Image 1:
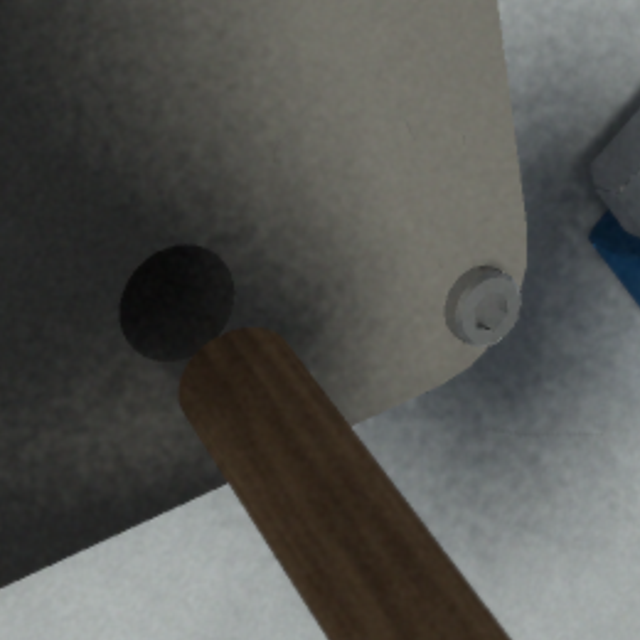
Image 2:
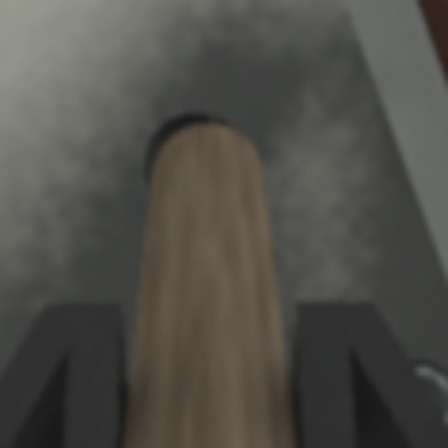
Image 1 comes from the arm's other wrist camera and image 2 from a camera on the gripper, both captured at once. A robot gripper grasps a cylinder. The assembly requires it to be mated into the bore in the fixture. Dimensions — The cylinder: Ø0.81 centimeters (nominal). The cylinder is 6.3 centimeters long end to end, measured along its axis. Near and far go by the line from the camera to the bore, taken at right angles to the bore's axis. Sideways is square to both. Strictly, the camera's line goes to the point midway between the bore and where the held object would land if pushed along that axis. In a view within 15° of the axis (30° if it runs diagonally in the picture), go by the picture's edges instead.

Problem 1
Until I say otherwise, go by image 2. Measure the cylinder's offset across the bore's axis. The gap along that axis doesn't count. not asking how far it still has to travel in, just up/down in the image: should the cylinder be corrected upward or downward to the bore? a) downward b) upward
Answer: a
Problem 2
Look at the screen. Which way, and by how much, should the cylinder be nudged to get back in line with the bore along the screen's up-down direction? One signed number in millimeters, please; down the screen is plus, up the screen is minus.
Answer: +1.1 mm
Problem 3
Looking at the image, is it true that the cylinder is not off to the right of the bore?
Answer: No
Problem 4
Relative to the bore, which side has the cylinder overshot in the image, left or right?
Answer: Right
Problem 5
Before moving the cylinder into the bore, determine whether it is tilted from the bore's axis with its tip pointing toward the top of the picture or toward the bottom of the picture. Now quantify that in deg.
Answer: 1° up
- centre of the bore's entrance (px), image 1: [178, 303]
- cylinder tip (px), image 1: [236, 379]
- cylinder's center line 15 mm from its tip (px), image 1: [333, 517]
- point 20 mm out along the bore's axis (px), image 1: [321, 407]
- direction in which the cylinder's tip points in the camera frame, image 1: [-0.53, -0.47, 0.71]
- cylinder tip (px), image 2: [208, 180]
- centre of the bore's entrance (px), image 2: [197, 168]
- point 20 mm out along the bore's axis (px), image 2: [127, 240]
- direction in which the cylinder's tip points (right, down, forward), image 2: [0.00, -0.44, 0.90]
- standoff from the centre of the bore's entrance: 7.8 mm
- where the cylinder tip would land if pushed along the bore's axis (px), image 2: [231, 155]
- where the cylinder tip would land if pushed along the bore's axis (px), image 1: [186, 340]
